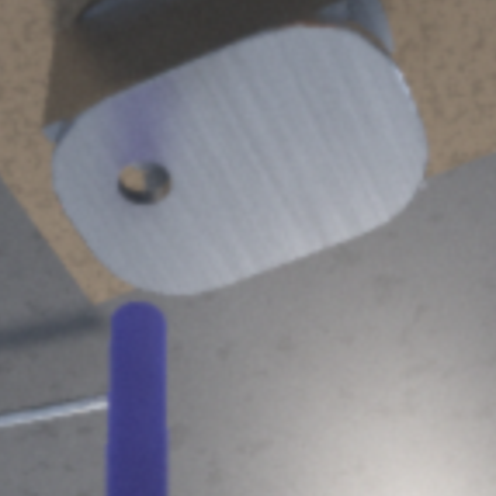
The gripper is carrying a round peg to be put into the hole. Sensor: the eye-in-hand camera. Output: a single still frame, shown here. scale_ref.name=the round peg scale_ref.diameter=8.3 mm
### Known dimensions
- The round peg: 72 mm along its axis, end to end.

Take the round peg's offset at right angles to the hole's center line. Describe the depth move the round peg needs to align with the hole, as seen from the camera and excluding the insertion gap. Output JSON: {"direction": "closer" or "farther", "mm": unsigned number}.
{"direction": "closer", "mm": 13.8}
